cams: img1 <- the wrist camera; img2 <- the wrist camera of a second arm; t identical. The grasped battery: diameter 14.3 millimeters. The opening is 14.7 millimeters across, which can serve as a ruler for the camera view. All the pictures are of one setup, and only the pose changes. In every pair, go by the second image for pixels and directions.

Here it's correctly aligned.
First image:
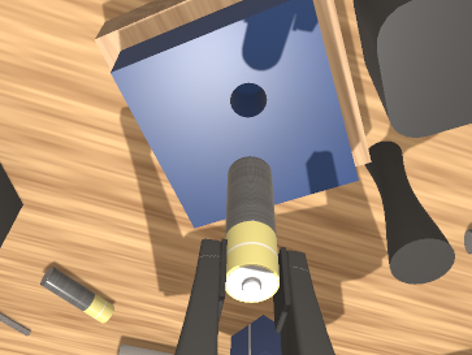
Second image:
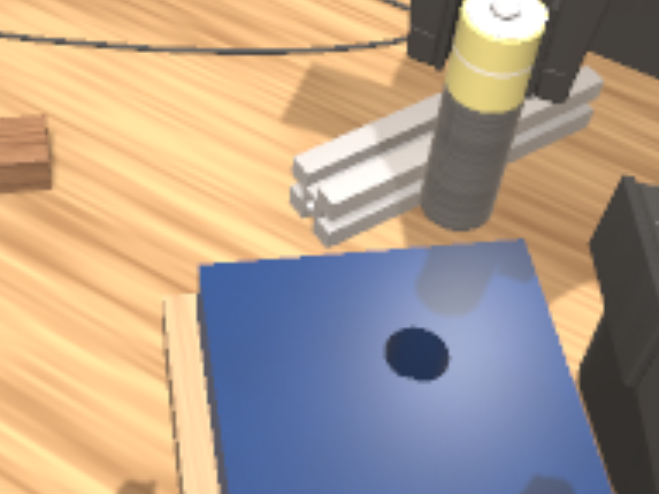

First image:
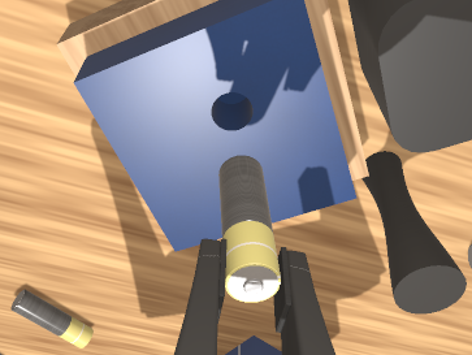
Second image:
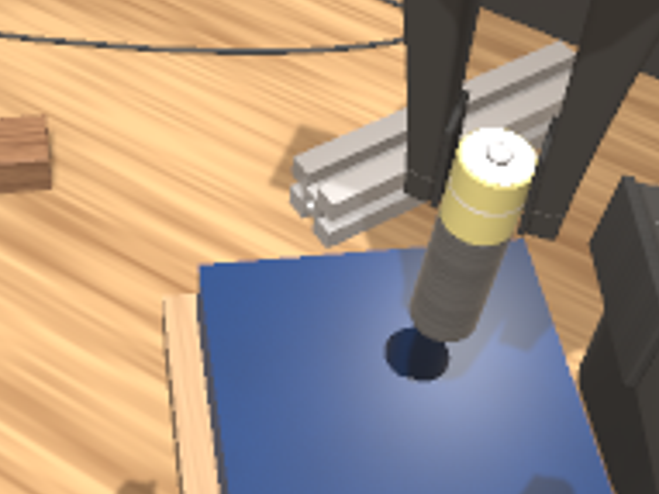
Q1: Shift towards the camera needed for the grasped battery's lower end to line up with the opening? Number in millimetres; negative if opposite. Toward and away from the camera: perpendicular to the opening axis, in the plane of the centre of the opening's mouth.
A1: -7.3

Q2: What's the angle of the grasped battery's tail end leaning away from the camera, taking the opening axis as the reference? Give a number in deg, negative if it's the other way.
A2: -0.2

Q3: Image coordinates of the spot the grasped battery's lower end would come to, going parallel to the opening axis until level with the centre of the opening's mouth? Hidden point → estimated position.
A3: [423, 384]

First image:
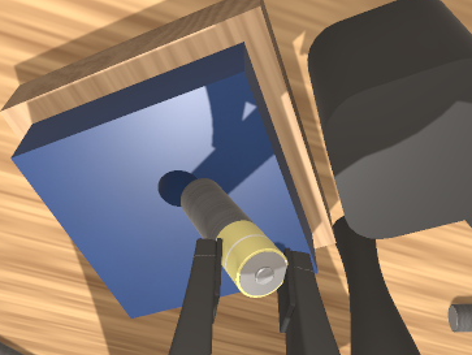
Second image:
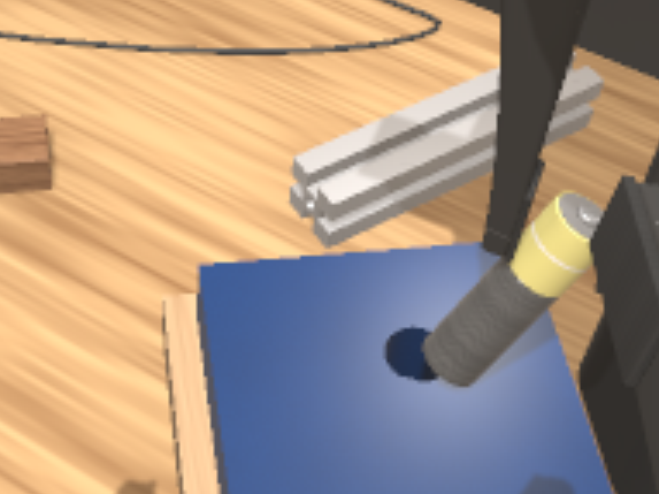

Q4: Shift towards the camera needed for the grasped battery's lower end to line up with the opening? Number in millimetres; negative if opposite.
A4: -1.0

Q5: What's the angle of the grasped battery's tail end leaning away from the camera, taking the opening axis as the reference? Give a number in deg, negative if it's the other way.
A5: 13.7

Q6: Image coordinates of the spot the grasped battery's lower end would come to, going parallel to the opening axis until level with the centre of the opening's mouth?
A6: [447, 367]

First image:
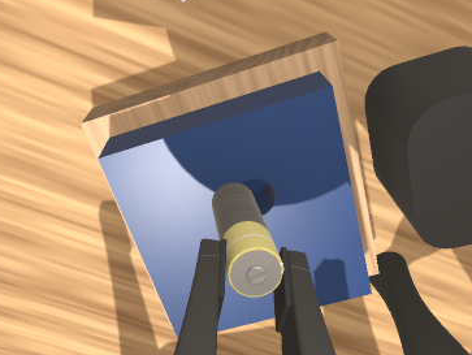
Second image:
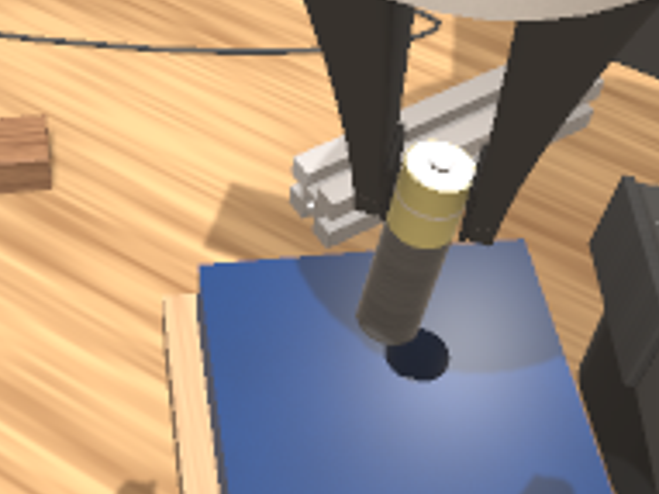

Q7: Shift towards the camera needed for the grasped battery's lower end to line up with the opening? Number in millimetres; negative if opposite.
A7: 1.5

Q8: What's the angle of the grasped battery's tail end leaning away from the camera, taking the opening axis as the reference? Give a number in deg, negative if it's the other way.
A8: 4.2

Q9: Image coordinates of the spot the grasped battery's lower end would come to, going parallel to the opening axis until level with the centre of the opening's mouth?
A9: [383, 340]

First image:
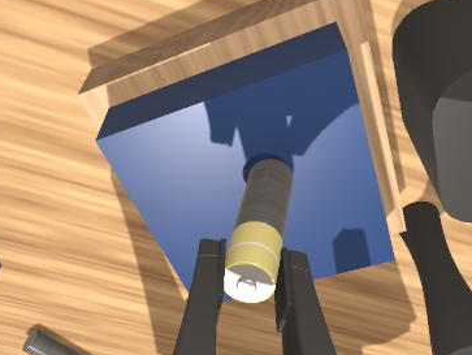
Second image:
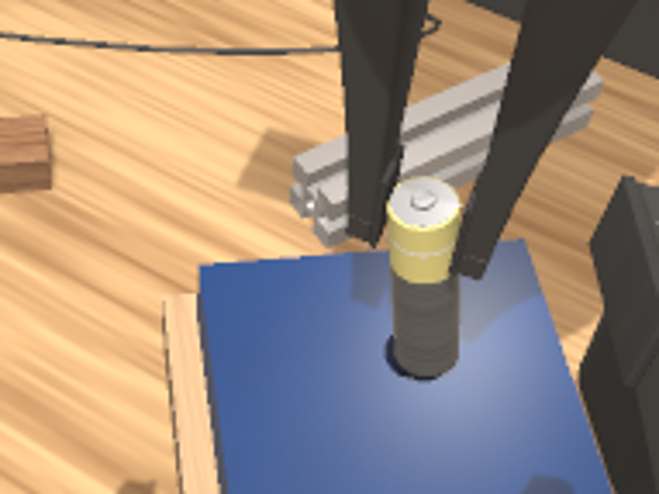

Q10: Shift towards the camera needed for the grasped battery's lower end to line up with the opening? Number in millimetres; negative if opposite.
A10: -0.1

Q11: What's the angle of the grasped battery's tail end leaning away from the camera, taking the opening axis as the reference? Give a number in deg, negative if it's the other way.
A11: 0.1

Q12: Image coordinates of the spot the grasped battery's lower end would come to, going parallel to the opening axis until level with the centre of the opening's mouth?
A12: [425, 357]

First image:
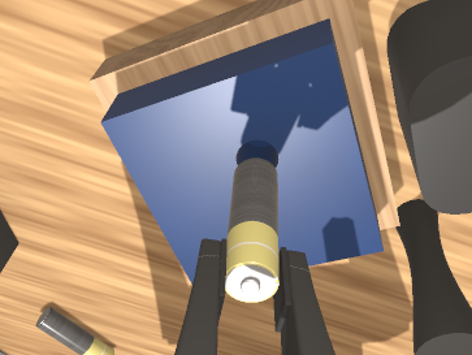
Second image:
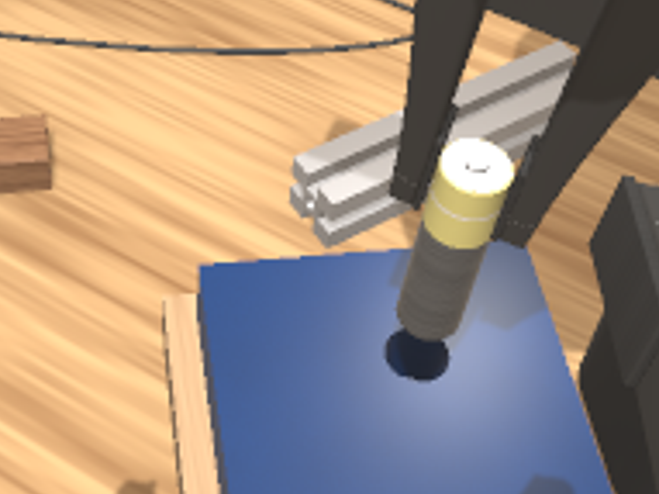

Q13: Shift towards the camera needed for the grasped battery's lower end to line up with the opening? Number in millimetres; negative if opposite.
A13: 1.7

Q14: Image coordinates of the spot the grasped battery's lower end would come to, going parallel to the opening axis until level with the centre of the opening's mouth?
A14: [419, 348]
